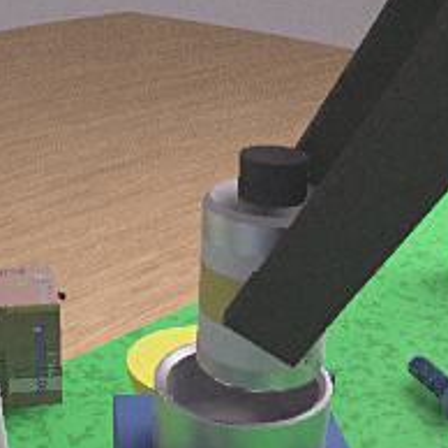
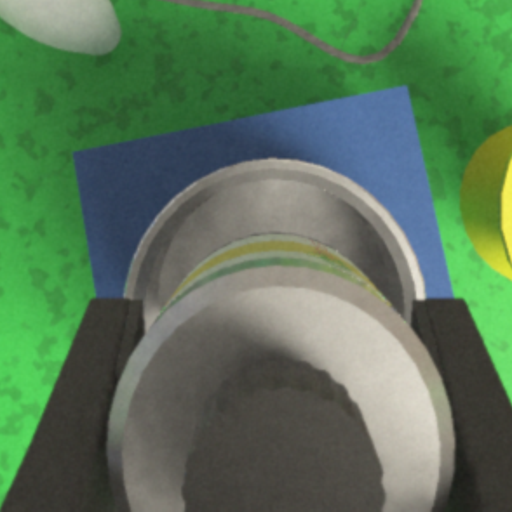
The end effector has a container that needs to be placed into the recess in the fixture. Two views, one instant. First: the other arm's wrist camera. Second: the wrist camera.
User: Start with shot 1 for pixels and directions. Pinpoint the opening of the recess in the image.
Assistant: (243,377)

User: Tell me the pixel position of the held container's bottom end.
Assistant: (259,363)

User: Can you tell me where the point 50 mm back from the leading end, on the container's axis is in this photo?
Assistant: (271,204)

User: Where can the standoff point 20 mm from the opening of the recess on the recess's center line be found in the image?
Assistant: (247,318)

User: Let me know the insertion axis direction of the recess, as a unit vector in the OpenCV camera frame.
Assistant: [0.01, 0.87, 0.49]

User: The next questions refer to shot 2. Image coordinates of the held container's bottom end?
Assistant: (275,344)

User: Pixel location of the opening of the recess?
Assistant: (274,313)

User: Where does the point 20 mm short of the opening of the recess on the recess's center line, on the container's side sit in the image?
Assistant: (276,336)

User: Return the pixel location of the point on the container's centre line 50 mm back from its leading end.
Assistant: (280,442)

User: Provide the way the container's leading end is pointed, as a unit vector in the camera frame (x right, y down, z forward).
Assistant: [0.00, 0.15, 0.99]

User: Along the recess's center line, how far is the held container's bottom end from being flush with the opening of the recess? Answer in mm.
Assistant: 5.2 mm

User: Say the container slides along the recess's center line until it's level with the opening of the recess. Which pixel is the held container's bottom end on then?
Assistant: (275,338)

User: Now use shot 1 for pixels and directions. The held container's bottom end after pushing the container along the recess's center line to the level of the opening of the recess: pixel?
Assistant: (257,378)

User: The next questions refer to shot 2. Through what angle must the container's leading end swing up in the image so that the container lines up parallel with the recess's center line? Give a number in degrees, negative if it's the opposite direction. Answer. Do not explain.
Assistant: 0

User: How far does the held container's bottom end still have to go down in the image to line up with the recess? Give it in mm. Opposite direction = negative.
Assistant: -4.4

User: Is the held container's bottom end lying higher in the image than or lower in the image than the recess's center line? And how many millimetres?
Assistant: lower, 4.4 mm

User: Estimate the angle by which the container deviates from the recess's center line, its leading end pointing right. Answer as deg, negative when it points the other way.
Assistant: 0

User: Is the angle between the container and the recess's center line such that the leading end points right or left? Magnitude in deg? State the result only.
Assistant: 0°
